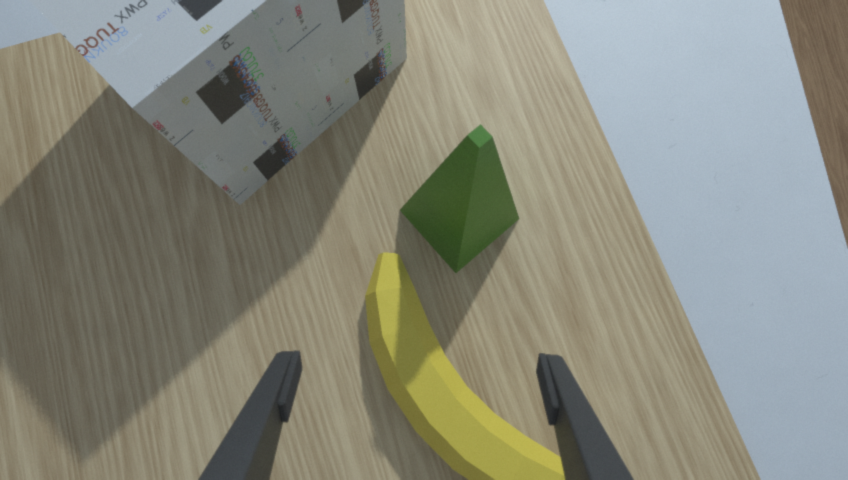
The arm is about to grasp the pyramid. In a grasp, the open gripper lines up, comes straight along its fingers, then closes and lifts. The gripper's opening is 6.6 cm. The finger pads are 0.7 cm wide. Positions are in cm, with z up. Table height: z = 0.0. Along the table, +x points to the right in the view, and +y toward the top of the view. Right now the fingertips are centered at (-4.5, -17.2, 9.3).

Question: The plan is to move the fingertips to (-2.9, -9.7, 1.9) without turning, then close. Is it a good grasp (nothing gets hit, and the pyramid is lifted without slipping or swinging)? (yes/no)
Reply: yes

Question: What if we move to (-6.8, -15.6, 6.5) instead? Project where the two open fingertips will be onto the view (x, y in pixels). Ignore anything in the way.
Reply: (252, 311) and (448, 314)

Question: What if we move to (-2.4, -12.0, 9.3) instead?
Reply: (380, 183) and (597, 186)

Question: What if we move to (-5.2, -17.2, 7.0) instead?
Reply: (294, 358) and (499, 360)

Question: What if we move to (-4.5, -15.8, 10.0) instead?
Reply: (298, 305) and (540, 308)
